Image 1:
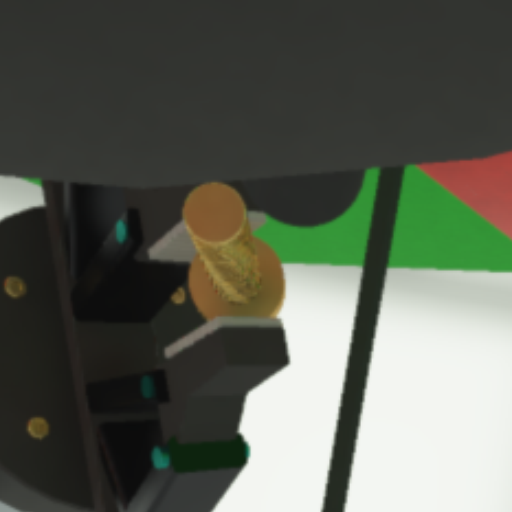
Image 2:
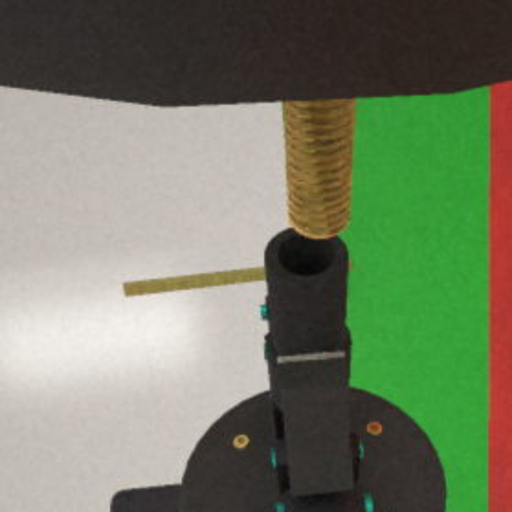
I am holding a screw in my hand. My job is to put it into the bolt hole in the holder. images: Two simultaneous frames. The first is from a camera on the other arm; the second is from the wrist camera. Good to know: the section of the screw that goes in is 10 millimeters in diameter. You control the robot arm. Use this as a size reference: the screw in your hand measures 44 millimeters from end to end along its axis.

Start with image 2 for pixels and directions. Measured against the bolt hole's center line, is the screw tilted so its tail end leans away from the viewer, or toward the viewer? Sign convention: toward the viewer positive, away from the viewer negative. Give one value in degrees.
-2.6
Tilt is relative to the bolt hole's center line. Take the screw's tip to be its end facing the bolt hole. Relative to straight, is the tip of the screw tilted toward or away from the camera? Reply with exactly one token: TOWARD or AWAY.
TOWARD
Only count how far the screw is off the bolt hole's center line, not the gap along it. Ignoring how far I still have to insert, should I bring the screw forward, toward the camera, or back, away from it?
I should bring it back.
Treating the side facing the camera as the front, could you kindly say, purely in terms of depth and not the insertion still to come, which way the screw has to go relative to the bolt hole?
Toward the back
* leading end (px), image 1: (214, 213)
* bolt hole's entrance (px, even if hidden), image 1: (302, 165)
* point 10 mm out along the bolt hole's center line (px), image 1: (300, 196)
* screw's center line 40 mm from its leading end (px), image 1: (238, 285)
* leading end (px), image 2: (319, 218)
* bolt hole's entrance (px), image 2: (306, 254)
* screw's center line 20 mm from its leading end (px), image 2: (319, 100)
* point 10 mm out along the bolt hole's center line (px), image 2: (305, 214)
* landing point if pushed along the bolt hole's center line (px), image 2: (319, 305)
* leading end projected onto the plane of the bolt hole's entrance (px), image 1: (202, 151)
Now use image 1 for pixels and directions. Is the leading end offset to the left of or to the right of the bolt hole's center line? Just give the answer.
left
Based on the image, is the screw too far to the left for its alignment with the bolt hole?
Yes
